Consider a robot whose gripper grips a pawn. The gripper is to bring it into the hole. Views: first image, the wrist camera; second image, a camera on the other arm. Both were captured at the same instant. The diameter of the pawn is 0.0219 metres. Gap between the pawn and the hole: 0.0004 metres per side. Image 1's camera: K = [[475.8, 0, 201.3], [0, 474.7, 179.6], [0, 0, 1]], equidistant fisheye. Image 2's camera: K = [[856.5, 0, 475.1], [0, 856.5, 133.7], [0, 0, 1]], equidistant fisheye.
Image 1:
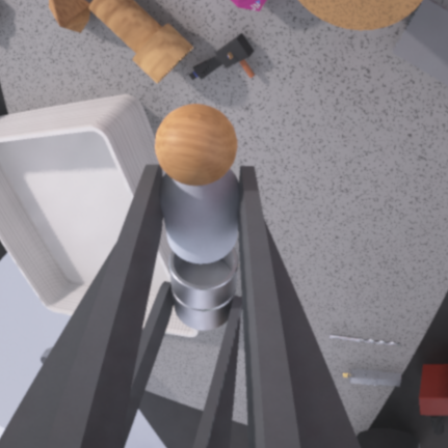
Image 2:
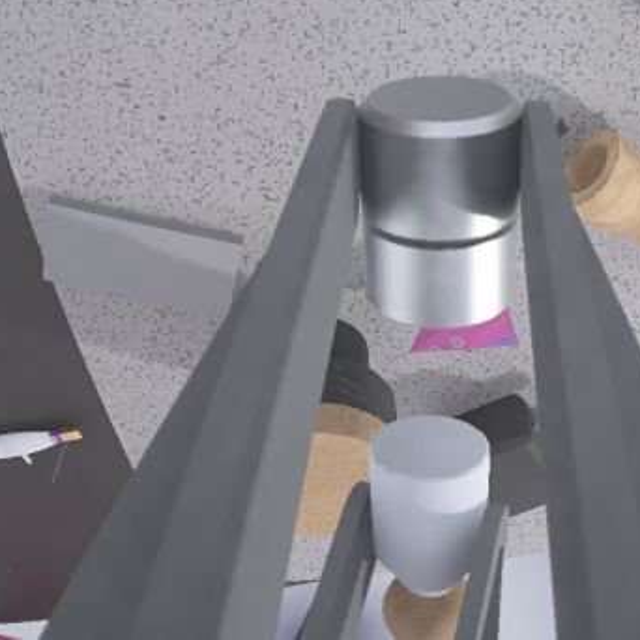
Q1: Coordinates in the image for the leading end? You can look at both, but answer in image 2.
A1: (429, 445)
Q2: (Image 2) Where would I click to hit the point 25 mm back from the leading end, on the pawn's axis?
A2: (429, 548)
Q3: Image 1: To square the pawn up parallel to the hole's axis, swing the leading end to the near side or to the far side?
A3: near side
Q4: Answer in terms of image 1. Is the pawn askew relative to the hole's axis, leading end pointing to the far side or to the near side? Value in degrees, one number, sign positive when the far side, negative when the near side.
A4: 8
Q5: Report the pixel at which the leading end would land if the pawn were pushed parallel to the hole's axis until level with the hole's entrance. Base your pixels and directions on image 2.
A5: (426, 316)
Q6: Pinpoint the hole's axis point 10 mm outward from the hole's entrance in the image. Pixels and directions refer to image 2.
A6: (441, 335)
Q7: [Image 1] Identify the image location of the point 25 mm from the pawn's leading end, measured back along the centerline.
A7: (199, 186)
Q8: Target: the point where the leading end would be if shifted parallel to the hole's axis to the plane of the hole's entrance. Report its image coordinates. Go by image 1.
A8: (203, 281)
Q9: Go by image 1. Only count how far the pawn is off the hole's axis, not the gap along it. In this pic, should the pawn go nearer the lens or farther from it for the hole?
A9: Farther
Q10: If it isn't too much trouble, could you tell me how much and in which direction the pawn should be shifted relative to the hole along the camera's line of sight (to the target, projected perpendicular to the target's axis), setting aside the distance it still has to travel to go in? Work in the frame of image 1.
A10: 9.3 mm away from the camera
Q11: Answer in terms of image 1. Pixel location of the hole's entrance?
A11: (203, 259)
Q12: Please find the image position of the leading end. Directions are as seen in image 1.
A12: (202, 232)
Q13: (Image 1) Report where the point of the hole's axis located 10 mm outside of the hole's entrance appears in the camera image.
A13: (203, 243)
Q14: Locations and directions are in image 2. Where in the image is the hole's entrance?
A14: (440, 287)
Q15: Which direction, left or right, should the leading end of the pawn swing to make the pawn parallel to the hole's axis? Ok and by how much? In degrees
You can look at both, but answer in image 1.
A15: 1° left
